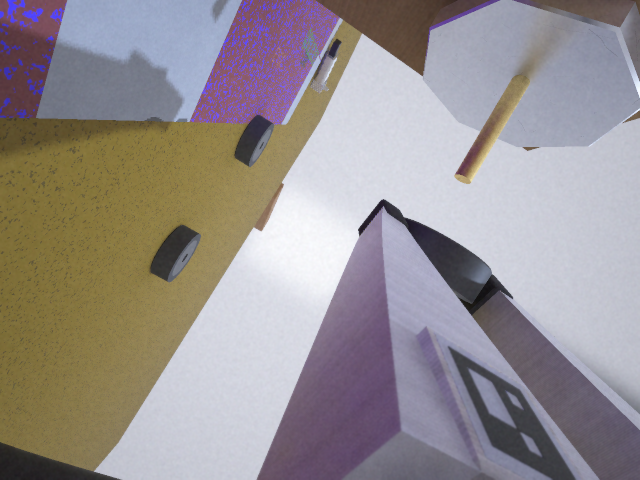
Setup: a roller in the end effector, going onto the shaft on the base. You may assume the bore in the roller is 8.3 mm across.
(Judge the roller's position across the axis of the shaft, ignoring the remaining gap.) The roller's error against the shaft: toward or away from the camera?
Toward
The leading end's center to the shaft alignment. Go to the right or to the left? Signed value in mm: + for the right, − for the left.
-6.6
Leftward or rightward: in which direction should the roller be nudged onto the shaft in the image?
Leftward
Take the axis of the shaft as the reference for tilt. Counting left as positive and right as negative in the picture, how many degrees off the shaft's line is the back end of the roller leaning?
2°
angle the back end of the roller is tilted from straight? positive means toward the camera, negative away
-2°
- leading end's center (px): (441, 244)
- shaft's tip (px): (462, 179)
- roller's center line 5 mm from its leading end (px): (435, 253)
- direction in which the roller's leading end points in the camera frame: [0.54, -0.84, -0.04]
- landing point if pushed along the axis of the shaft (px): (478, 182)
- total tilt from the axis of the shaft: 3°
